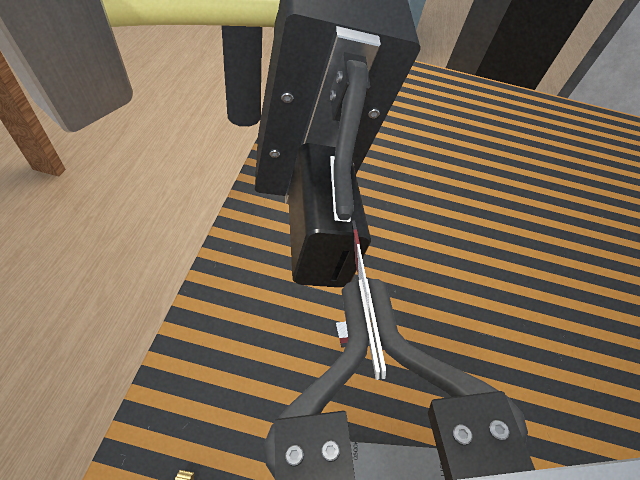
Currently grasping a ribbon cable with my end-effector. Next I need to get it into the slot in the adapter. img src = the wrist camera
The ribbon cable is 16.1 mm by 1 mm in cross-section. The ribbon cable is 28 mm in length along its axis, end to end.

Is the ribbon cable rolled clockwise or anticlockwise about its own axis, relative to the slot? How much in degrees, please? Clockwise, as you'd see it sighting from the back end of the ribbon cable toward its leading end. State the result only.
Anticlockwise, 20°
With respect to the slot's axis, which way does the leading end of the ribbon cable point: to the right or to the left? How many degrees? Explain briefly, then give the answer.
Leading end at [354, 237]
20 mm back along its center line: [363, 286]
If it were straight, that would be at [363, 286]
The difference has a component of 0.0 px to the right
At about 3.33 px/mm, that's 0.0 / 3.33 = 0.0 mm
Its back end leans asin(0.0 / 20) = 0° that way
=> 0°
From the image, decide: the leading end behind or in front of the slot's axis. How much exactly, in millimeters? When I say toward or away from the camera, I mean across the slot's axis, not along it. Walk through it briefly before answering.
Leading end at [354, 237], slot at [339, 266]
Gap along the axis ≈ 0.4 mm
Pushed straight in, it lands at [354, 236]
Its miss has a component of 27.4 px toward the viewer
Scale that way ≈ 1.8 px/mm
Offset = 27.4 / 1.8 = 15.2 mm
=> In front, 15.2 mm
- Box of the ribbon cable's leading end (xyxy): [351, 220, 356, 252]
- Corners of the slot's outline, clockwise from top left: [343, 251], [349, 251], [336, 280], [331, 280]
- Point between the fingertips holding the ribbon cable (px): [363, 284]
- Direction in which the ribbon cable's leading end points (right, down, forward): [-0.09, -0.74, 0.66]
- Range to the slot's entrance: 14.3 cm
